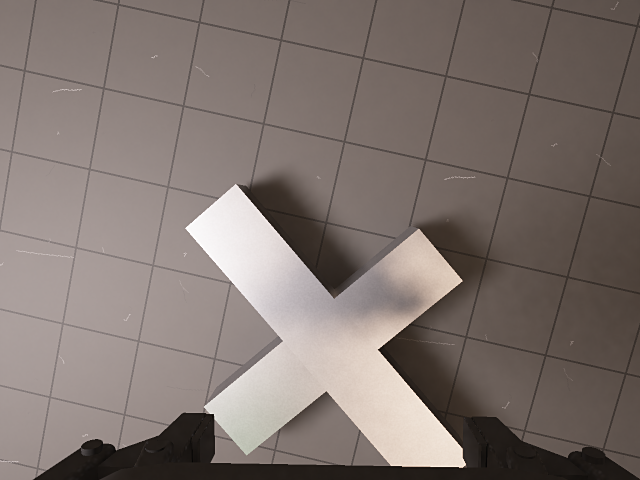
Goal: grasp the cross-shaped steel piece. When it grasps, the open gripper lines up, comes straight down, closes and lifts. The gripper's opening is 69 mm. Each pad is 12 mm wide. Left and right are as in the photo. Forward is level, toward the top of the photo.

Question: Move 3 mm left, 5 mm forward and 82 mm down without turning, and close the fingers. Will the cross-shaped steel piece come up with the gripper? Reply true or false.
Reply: true

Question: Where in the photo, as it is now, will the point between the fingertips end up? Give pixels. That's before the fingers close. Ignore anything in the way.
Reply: [331, 332]

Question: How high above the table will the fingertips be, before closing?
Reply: 6 mm
